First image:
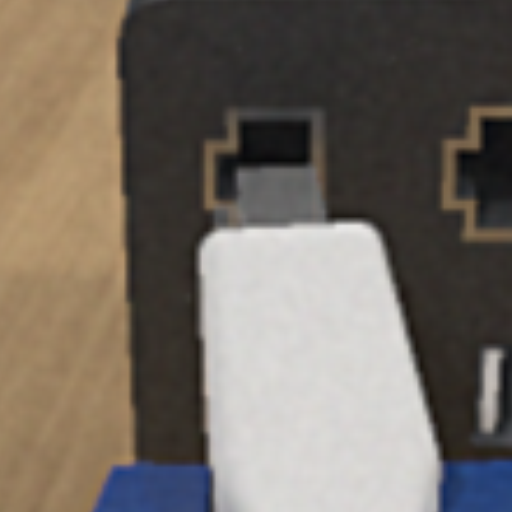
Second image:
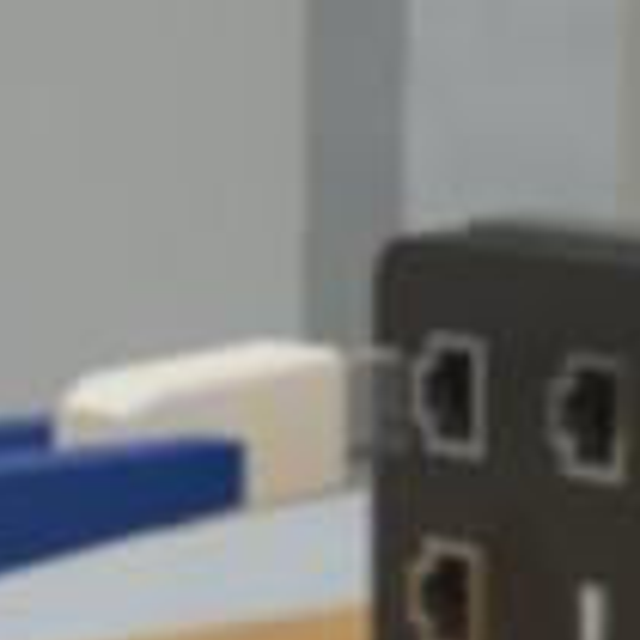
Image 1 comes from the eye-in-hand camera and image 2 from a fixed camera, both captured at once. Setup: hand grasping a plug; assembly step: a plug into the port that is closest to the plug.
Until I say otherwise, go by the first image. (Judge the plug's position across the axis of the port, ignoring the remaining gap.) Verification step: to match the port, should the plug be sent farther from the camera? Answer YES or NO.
YES
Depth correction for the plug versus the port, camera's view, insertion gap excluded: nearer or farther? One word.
farther
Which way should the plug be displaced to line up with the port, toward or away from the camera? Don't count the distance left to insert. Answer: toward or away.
away
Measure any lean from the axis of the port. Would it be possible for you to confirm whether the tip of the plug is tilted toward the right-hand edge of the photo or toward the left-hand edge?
It is tilted toward the left-hand edge.
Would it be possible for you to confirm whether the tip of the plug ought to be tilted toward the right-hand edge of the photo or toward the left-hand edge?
It ought to be tilted toward the right-hand edge.
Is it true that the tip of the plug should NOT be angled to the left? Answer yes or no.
yes
